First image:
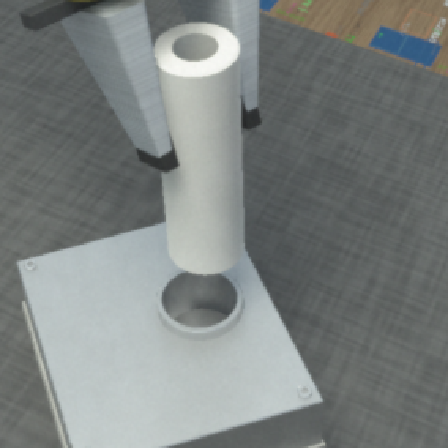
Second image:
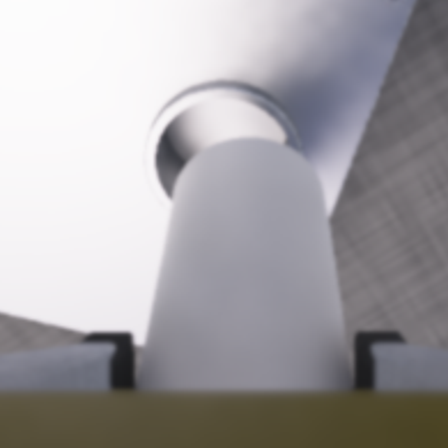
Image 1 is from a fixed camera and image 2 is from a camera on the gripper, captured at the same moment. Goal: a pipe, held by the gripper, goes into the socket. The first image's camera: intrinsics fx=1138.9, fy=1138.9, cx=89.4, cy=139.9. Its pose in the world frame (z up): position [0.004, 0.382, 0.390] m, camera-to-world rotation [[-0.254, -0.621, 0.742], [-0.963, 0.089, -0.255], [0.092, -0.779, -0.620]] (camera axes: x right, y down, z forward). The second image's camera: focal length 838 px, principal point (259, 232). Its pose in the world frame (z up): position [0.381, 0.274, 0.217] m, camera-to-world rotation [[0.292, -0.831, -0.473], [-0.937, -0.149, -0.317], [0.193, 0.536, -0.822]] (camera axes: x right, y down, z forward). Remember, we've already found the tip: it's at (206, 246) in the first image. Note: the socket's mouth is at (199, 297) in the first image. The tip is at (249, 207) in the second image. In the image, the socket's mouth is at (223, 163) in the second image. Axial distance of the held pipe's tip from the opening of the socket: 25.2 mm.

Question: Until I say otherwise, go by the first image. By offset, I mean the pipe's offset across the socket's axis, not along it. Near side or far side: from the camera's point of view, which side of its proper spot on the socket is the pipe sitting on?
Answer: Far side
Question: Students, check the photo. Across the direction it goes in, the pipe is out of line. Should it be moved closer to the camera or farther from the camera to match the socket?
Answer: Closer
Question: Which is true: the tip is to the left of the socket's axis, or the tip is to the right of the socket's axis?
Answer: right
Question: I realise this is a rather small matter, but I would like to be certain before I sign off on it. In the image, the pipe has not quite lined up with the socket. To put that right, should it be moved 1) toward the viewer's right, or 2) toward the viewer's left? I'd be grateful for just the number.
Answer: 2
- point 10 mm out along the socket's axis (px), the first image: (198, 281)
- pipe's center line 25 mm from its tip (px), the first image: (203, 202)
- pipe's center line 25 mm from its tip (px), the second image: (247, 275)
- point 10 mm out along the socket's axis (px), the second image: (221, 183)
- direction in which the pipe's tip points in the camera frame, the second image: [0.00, -0.49, 0.87]
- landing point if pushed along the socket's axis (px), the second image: (250, 154)
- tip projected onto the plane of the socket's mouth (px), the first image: (208, 287)
